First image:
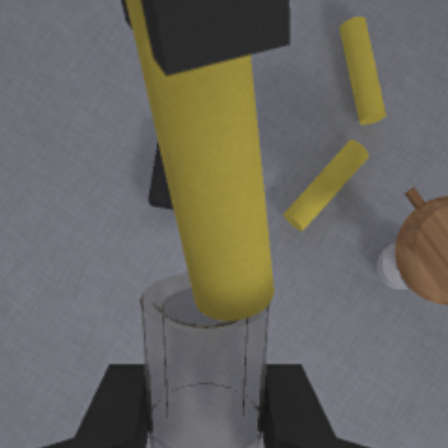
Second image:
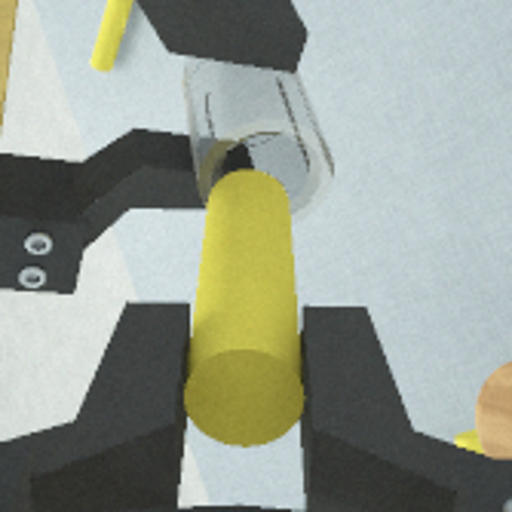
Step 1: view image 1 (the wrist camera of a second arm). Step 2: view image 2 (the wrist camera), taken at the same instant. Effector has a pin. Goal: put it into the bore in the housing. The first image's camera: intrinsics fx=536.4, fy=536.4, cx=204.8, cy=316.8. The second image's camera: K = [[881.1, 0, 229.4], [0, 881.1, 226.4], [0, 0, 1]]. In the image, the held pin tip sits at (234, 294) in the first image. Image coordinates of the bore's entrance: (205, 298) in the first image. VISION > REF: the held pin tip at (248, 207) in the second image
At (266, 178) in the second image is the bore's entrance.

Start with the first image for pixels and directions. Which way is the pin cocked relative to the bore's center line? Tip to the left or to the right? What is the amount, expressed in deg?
9° right
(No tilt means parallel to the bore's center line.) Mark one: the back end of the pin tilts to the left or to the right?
left
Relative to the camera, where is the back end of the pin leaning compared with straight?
Toward the camera
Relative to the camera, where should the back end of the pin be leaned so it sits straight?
Away from the camera
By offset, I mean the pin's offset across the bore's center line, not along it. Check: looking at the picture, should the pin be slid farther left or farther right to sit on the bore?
Farther left
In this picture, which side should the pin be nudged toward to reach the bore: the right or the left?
It should be nudged toward the left.
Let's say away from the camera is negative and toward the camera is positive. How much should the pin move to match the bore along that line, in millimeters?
-1.8 mm
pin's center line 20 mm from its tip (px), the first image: (216, 185)
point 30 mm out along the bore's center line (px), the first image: (205, 113)
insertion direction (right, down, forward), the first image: [0.00, 0.87, 0.49]
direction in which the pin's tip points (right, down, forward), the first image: [0.16, 0.74, 0.65]
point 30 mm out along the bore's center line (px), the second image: (301, 305)
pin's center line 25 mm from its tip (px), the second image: (246, 284)
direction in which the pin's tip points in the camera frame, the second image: [0.03, -0.44, 0.90]
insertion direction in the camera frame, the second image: [-0.13, -0.61, 0.78]
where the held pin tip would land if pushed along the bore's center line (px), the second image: (246, 200)
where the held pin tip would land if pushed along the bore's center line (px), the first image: (233, 303)
